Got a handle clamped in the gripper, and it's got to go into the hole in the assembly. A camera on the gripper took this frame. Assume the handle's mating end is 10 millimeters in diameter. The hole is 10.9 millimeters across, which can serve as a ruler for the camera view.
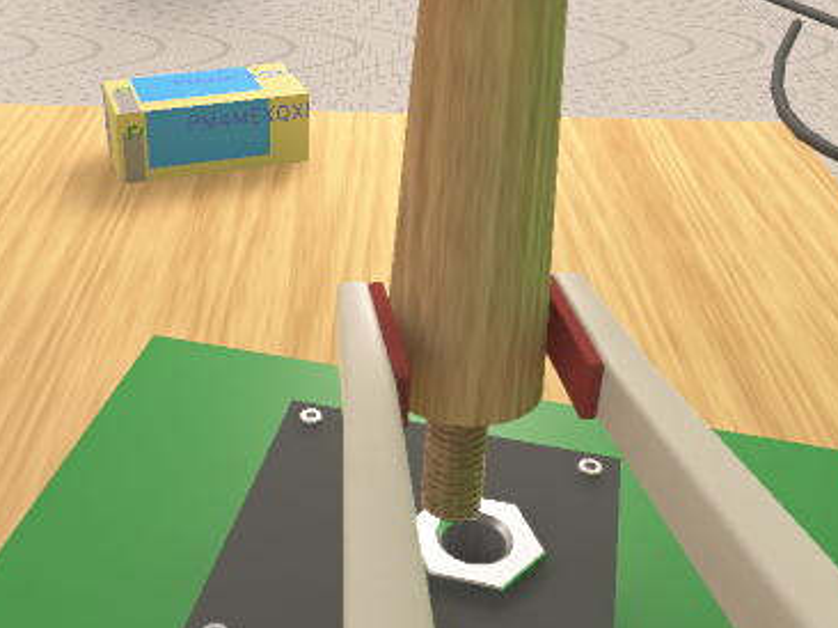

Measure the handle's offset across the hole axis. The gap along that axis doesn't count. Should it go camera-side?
No.
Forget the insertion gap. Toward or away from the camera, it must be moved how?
Away from the camera
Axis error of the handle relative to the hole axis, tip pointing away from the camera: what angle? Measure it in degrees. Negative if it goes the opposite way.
-4
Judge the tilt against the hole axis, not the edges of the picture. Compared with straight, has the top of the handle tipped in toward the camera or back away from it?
It has tipped 4 degrees back away from the camera.
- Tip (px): (450, 504)
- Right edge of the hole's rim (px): (507, 541)
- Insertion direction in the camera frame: [0.02, 0.88, 0.48]
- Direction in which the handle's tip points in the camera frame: [0.01, 0.90, 0.43]
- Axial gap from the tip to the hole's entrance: 0.98 cm
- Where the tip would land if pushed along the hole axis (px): (446, 549)
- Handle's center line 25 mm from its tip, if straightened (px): (462, 380)
